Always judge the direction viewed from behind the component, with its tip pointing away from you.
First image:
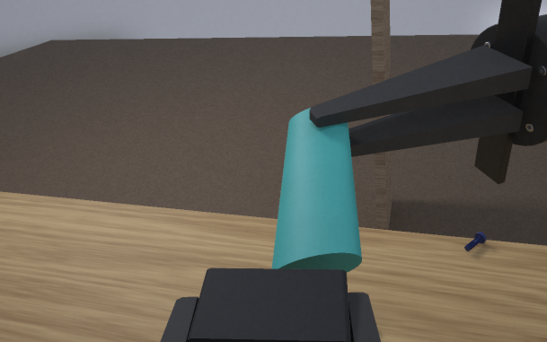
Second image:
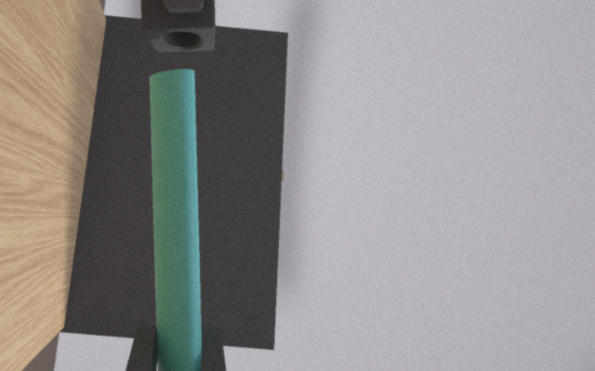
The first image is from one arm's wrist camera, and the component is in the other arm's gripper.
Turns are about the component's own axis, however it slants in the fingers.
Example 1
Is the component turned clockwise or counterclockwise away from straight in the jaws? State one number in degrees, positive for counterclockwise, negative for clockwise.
-19
